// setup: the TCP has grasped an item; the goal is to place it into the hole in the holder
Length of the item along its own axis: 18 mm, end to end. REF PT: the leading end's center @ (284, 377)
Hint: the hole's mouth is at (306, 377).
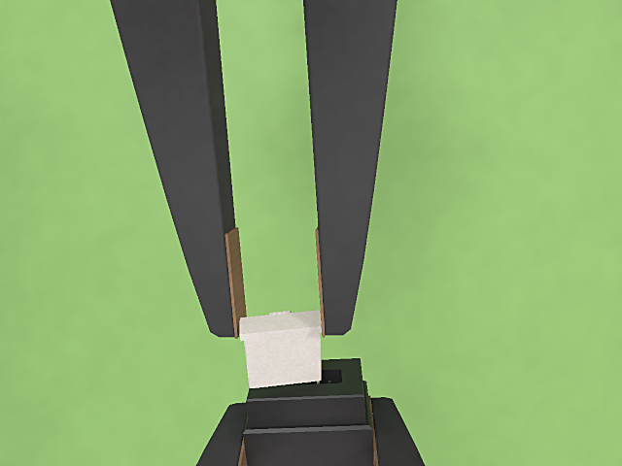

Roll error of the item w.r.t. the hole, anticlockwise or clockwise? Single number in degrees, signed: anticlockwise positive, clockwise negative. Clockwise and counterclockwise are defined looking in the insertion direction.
9

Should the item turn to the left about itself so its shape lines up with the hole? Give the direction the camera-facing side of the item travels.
Yes

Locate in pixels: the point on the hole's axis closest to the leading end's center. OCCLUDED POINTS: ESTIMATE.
(305, 368)

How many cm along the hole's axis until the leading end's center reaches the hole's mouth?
0.3 cm

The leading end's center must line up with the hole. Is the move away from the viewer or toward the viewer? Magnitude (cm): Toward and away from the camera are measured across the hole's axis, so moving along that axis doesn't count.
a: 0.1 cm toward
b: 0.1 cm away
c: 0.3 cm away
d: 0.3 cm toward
c

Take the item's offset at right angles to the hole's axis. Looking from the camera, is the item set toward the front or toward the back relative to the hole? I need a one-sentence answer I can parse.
It is set toward the front.

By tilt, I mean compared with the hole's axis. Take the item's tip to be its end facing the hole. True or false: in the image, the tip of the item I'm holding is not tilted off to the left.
False

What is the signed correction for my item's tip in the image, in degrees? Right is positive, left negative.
2°

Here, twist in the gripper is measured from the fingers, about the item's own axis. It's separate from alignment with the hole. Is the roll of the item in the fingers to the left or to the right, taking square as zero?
Right

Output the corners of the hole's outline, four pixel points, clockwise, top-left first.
(272, 372), (341, 369), (342, 383), (269, 385)

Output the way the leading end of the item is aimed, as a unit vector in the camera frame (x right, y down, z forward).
[0.02, 0.87, 0.48]

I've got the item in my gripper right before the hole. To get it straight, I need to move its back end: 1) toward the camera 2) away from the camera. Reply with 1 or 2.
2

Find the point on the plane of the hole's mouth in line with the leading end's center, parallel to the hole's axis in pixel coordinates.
(285, 386)
